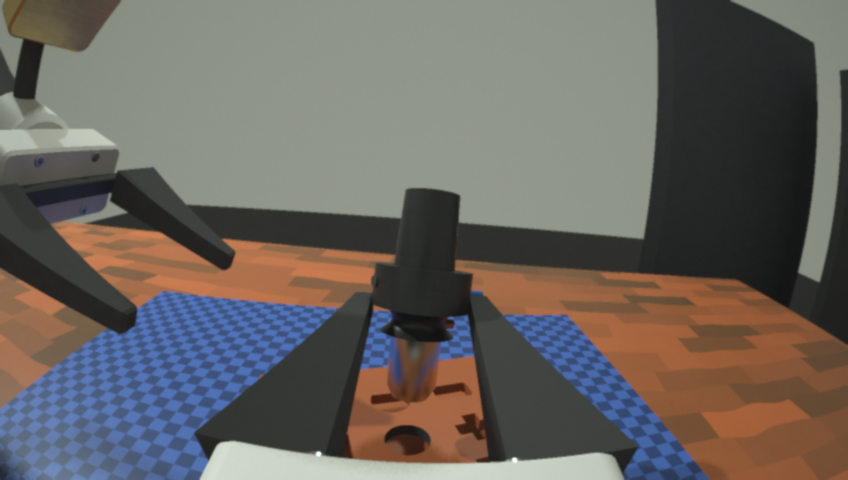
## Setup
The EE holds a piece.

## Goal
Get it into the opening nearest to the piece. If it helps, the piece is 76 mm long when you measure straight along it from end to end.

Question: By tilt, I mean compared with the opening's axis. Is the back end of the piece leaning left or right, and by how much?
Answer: Right, 3°
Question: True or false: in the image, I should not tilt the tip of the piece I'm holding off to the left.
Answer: True
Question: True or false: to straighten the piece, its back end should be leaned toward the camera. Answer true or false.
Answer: true
